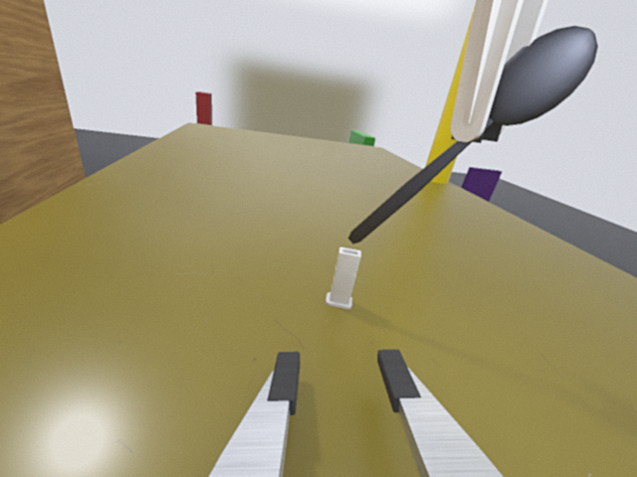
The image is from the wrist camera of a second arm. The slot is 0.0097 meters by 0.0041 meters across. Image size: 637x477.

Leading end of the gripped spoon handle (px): (350,241)
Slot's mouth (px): (350,251)
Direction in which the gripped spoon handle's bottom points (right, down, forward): [-0.65, 0.62, 0.44]
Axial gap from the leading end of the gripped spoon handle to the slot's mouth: 6.5 mm
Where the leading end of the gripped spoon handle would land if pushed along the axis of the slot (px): (348,250)
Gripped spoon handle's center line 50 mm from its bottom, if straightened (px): (370,154)
